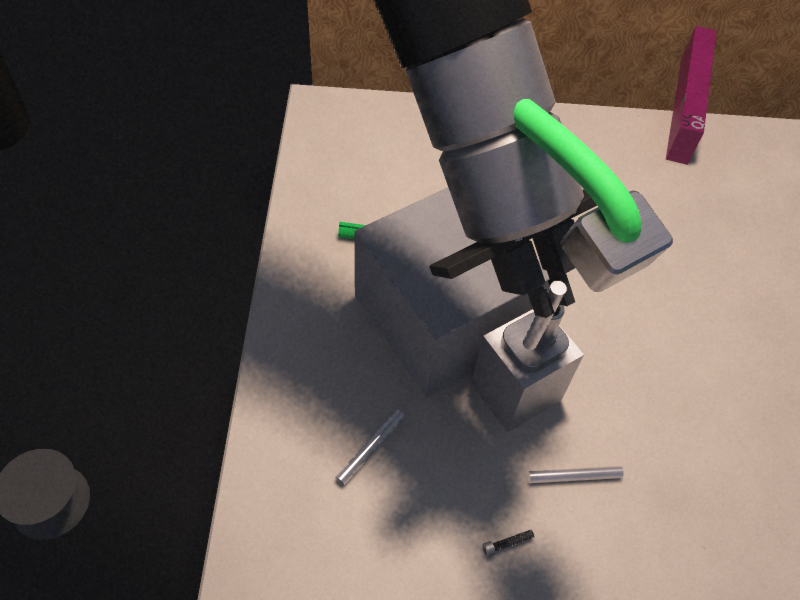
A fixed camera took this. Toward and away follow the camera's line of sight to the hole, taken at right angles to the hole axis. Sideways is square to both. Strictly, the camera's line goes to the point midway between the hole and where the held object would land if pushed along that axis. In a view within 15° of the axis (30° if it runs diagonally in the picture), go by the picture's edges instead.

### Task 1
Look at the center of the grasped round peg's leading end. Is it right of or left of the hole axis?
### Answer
Left
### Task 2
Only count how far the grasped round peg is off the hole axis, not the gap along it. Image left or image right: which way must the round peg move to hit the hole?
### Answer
Image right
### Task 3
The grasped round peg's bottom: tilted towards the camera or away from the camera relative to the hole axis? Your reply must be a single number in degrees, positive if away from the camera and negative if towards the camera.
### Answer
2
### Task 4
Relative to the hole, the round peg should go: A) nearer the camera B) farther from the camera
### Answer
B
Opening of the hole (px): (551, 308)
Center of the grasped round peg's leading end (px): (529, 343)
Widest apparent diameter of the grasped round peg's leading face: 14 px
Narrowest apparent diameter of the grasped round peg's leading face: 12 px
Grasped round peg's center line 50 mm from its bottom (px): (550, 302)
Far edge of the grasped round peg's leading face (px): (531, 337)
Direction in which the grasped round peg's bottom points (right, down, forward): [-0.09, 0.48, 0.87]
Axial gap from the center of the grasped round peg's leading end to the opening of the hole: 15.0 mm
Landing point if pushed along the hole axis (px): (525, 355)
